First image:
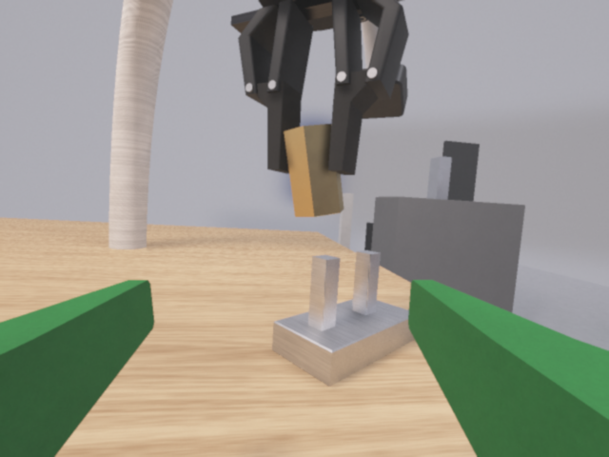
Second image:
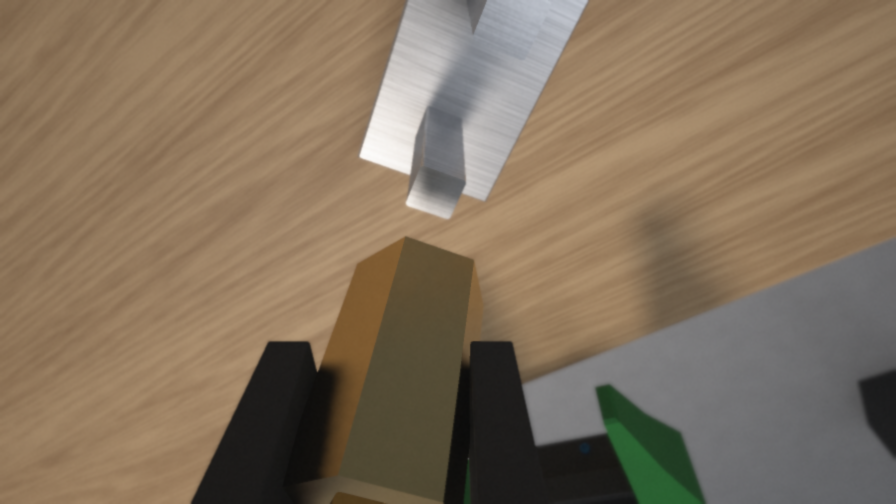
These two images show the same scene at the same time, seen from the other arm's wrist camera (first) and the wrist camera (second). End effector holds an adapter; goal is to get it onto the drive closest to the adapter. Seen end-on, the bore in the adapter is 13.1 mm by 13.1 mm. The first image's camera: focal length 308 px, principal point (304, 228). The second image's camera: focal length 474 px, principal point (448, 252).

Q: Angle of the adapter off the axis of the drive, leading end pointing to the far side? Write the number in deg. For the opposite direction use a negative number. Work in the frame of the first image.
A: 5.4
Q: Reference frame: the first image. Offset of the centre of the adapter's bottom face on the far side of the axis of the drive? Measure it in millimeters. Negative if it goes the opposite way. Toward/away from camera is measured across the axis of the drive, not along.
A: -6.6
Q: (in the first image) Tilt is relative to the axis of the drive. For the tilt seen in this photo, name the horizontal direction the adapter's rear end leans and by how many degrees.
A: Left, 10.1°
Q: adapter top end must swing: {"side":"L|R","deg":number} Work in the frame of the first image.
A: {"side":"R","deg":10.1}
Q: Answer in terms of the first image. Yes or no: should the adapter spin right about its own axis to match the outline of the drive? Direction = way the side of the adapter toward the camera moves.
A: No
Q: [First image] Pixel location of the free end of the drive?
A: (326, 257)
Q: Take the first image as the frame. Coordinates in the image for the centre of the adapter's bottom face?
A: (320, 213)
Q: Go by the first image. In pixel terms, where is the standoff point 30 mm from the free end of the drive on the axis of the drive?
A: (329, 208)
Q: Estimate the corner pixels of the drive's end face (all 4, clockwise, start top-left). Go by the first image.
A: (311, 256), (325, 254), (340, 258), (326, 259)
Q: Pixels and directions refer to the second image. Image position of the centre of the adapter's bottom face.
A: (421, 283)
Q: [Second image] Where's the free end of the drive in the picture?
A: (435, 193)
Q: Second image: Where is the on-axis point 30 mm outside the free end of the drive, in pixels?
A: (432, 263)
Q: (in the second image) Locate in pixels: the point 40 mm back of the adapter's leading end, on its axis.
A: (382, 462)
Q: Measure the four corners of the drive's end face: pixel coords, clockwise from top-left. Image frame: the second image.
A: (421, 164), (467, 181), (449, 219), (405, 204)
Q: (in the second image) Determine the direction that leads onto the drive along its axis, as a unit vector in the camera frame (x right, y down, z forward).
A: [0.00, -0.60, 0.80]
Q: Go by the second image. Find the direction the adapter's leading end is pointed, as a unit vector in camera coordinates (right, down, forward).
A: [0.13, -0.71, 0.69]
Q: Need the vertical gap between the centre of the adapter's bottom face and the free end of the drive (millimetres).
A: 27.0 mm
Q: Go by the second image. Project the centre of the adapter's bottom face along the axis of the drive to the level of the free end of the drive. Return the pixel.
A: (426, 219)
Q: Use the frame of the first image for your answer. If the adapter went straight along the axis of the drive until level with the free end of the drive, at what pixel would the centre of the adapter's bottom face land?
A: (317, 258)
